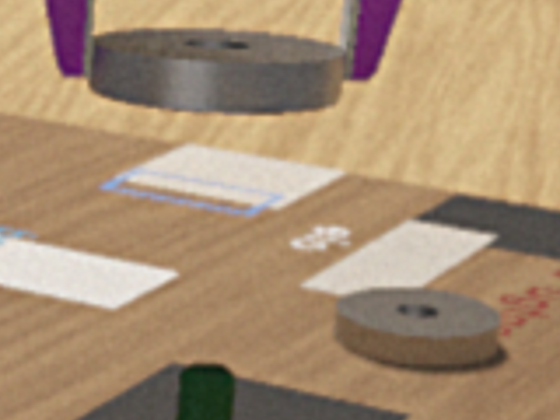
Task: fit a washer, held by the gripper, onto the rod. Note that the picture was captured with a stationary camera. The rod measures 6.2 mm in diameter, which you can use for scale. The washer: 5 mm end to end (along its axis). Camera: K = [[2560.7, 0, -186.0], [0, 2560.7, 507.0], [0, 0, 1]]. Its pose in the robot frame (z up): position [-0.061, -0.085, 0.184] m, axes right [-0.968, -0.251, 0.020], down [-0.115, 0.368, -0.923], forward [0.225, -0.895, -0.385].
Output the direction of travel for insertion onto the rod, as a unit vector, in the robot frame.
[0.00, 0.00, -1.00]
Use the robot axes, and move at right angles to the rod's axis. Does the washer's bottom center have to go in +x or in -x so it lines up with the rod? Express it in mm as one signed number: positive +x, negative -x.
-3.1
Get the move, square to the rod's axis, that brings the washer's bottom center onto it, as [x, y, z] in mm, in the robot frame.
[-3.1, 13.9, 0.0]
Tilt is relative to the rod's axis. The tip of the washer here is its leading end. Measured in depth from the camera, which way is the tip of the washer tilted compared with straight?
Toward the camera
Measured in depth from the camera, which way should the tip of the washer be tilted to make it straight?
Away from the camera
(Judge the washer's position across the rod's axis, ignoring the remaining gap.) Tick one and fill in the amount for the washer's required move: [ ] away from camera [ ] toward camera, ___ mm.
Toward camera, 14.2 mm
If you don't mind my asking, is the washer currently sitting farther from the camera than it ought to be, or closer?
farther
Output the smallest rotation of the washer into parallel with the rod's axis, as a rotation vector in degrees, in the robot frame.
[-4, -1, 0]
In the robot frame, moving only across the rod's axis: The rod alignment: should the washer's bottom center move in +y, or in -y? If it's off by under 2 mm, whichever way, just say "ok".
+y
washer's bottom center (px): (213, 94)
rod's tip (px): (208, 368)
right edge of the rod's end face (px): (230, 370)
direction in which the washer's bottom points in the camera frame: [-0.03, 0.95, 0.31]
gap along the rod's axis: 26.7 mm
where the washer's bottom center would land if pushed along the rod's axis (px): (194, 326)
